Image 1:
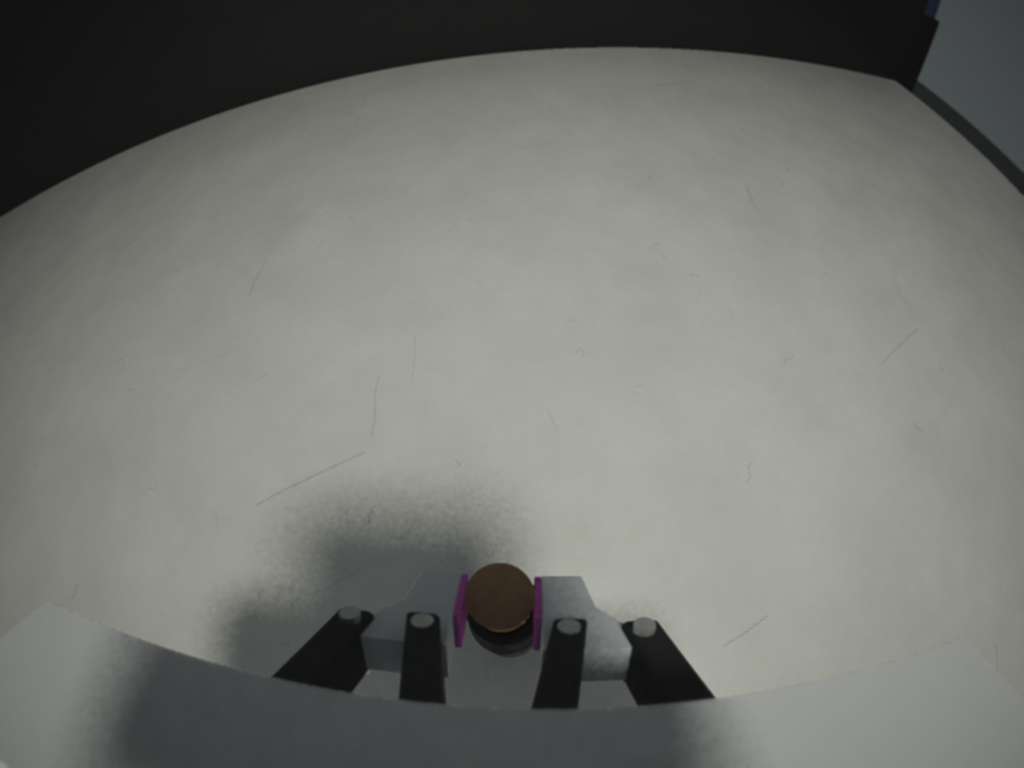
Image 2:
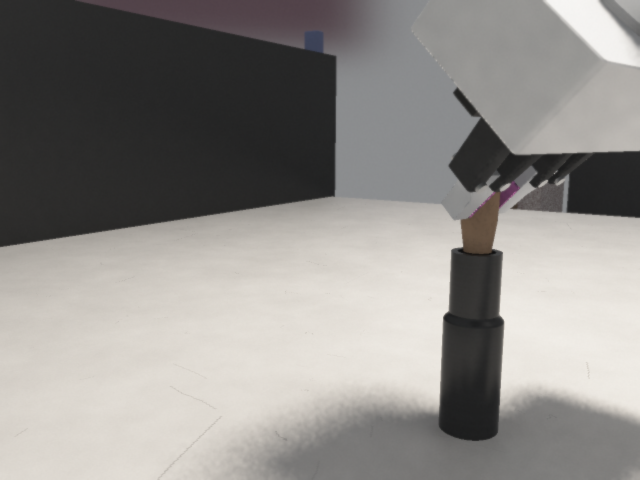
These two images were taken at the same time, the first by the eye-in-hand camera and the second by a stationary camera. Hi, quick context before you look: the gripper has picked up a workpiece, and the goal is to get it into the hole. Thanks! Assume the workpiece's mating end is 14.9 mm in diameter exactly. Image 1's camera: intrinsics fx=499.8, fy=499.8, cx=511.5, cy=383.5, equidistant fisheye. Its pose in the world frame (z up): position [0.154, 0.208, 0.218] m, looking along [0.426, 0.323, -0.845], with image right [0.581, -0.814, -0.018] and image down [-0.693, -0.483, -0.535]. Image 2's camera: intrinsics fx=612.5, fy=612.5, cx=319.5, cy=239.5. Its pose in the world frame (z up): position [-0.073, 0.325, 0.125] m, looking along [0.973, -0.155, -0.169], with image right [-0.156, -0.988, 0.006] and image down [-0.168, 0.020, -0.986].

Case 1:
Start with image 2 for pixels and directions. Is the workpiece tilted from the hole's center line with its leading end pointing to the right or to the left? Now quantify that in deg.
0.1° right
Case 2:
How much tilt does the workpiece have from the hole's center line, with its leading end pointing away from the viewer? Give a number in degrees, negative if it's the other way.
-0.1
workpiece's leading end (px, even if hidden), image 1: [503, 608]
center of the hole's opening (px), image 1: [503, 607]
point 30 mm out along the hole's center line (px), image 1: [498, 592]
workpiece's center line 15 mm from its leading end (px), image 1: [501, 601]
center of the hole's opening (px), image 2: [476, 251]
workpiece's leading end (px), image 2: [477, 251]
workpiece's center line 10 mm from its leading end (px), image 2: [478, 227]
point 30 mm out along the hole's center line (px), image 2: [480, 179]
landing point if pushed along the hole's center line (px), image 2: [477, 251]
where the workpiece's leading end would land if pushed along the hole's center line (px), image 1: [503, 608]
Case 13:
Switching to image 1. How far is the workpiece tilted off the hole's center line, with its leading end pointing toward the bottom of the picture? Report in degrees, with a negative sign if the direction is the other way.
+0.1
